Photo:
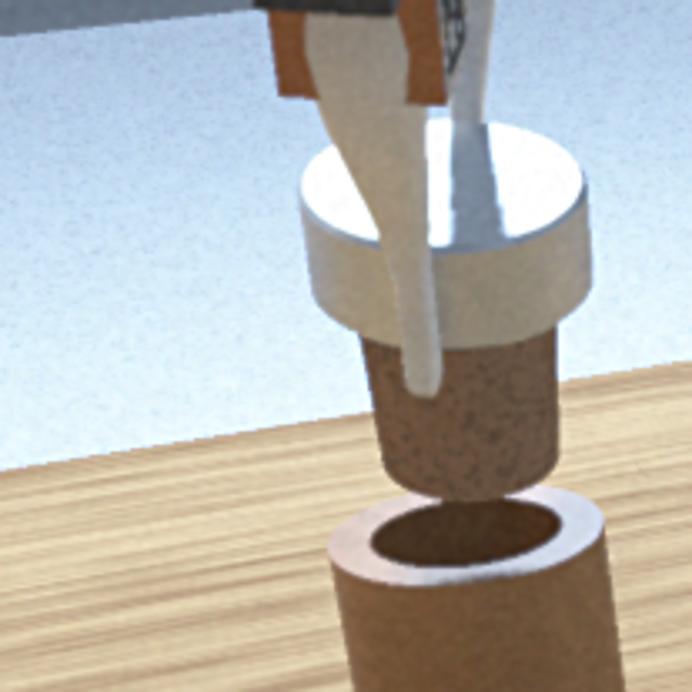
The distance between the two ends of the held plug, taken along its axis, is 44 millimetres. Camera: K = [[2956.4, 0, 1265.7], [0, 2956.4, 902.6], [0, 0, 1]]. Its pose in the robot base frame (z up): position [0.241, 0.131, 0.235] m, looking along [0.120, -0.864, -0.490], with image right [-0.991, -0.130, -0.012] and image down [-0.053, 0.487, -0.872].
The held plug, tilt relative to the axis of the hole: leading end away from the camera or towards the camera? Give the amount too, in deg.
away, 12 degrees
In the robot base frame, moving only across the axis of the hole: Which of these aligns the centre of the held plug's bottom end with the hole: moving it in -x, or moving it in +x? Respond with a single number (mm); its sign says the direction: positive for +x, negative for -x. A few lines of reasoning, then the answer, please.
Move right ≈ -2.3 mm, along [-0.92, -0.40, 0.00]
Move away from the camera ≈ 0.9 mm, along [0.40, -0.92, 0.00]
x: -2.3 × -0.92 + 0.9 × 0.4 = 2.5 mm
Answer: 2.5
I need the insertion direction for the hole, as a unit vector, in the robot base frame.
[0.00, 0.00, -1.00]
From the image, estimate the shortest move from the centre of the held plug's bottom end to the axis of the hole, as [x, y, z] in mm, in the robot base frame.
[2.5, 0.1, 0.0]
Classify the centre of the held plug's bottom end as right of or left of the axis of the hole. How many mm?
right, 2.3 mm
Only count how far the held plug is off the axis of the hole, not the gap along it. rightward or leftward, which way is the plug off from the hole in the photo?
rightward
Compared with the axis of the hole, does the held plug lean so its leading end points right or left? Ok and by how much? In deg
left, 2 degrees
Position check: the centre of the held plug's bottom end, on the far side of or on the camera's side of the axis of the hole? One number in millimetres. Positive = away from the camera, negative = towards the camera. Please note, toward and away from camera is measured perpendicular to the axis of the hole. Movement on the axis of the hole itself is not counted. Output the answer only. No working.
-0.9
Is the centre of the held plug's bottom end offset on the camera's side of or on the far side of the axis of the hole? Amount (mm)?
camera's side, 0.9 mm
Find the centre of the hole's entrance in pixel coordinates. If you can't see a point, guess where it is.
(466, 532)
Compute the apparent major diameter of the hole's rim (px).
194 px
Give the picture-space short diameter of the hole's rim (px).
69 px
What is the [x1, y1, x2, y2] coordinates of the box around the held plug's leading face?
[382, 410, 559, 502]
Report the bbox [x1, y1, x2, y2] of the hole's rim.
[369, 497, 563, 569]
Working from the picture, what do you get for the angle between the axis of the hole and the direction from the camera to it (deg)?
69 degrees
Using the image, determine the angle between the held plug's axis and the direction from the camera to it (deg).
58 degrees
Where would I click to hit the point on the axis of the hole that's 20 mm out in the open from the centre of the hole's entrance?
(446, 404)
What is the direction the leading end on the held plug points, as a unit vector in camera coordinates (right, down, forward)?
[-0.08, 0.76, 0.64]
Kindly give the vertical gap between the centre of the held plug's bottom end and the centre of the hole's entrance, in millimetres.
12.2 mm
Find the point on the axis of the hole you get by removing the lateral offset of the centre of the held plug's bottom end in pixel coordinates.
(454, 454)
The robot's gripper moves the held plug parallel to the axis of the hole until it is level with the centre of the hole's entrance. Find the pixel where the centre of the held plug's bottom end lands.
(483, 532)
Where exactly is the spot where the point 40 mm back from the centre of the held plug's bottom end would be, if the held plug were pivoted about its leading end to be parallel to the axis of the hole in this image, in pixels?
(430, 185)
